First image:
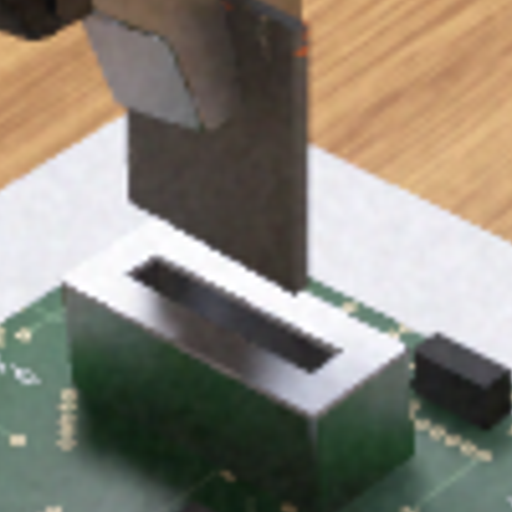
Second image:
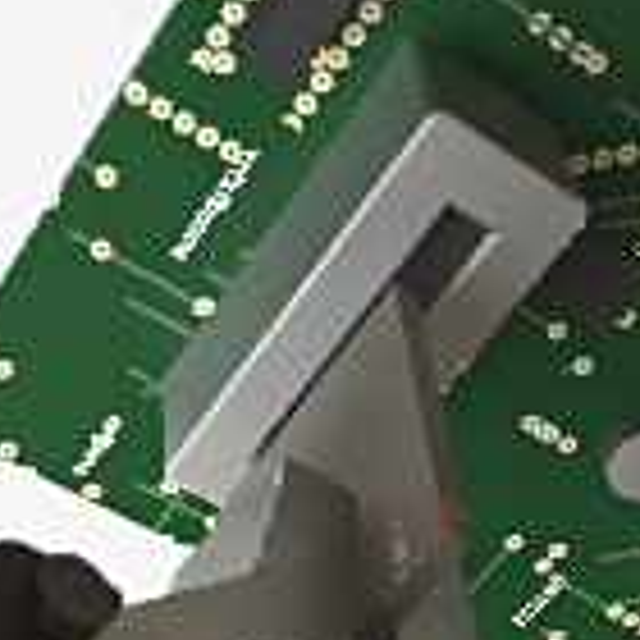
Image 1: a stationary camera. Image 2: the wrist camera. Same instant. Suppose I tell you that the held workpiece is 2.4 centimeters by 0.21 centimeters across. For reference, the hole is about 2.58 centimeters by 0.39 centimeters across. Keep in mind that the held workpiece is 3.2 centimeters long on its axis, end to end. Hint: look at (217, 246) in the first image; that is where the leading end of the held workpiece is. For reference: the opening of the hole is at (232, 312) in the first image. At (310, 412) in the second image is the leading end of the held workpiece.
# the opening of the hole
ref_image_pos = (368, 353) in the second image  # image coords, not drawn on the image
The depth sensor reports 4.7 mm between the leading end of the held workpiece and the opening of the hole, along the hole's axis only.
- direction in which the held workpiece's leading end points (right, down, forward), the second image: [-0.07, -0.63, 0.77]
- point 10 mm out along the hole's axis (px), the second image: (382, 426)
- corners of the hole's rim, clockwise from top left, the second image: (450, 209), (492, 235), (294, 481), (254, 460)
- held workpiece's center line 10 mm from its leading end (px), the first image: (215, 166)
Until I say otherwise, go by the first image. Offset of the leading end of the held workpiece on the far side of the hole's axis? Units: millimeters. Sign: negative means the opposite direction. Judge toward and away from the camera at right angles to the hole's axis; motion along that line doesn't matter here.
5.1
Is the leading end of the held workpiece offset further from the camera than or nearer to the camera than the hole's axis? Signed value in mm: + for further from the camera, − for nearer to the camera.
5.1
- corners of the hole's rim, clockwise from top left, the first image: (129, 273), (156, 256), (337, 351), (310, 369)
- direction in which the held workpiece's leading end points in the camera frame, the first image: [-0.07, 0.80, 0.59]
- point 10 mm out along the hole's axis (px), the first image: (224, 233)
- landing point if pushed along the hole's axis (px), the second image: (305, 378)
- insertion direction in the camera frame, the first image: [-0.01, 0.79, 0.61]
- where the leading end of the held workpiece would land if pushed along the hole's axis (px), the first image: (220, 283)
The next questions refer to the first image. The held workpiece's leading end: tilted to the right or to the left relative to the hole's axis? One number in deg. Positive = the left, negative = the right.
3.7
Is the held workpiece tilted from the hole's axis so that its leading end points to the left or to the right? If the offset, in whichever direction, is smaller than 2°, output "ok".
left
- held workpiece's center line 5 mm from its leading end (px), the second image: (314, 446)
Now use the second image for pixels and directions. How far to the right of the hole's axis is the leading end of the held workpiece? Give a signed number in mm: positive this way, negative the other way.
-5.1
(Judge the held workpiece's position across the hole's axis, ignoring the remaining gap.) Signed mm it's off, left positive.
5.1 mm
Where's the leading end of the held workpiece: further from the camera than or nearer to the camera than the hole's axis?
further
